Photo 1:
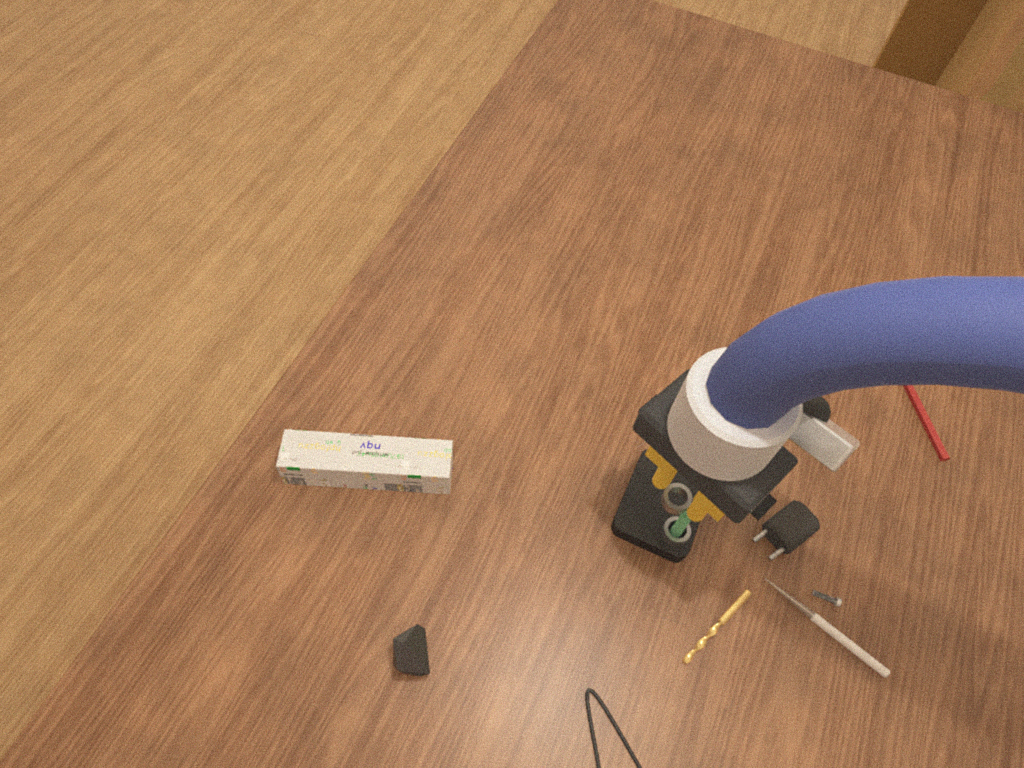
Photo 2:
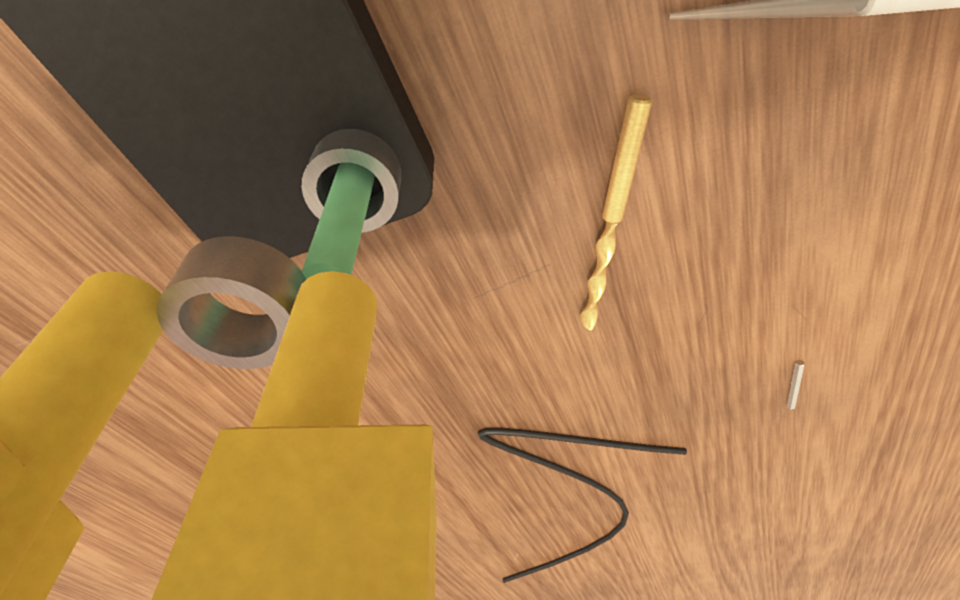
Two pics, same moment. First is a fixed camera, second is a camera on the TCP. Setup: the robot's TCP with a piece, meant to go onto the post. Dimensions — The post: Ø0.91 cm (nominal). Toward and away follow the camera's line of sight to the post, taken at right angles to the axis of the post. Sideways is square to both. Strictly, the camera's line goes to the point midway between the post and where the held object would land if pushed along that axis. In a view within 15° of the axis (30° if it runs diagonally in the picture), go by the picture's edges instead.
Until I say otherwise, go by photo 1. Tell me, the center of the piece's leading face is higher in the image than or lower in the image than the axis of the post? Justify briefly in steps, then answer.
Leading end at [674, 501], post at [688, 514]
Gap along the axis ≈ 0.5 mm
Pushed straight on, it lands at [674, 501]
Its miss has a component of 12.3 px up in the image
Scale that way ≈ 1.19 px/mm
Offset = 12.3 / 1.19 = 10.3 mm
Answer: Higher

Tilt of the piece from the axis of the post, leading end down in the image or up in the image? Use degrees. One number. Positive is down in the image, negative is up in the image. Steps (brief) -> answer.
Leading end at [674, 501]
10 mm back along its center line: [677, 496]
If it were straight, that would be at [677, 496]
The difference has a component of 0.2 px down in the image
At about 1.2 px/mm, that's 0.2 / 1.2 = 0.2 mm
Its back end leans asin(0.2 / 10) = 1° that way, so its leading end points up in the image
Answer: -1

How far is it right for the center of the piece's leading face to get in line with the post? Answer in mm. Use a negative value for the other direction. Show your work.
Leading end at [674, 501], post at [688, 514]
Gap along the axis ≈ 0.5 mm
Pushed straight on, it lands at [674, 501]
Its miss has a component of 11.9 px left
Scale that way ≈ 1.24 px/mm
Offset = 11.9 / 1.24 = 9.6 mm
Answer: +9.6
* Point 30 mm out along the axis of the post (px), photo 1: [698, 499]
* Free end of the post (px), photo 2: [324, 282]
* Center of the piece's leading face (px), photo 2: [247, 284]
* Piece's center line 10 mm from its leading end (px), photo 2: [230, 322]
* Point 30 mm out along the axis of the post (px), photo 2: [285, 413]
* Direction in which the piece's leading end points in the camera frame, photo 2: [-0.03, -0.68, 0.73]
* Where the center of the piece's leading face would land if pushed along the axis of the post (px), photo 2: [248, 282]
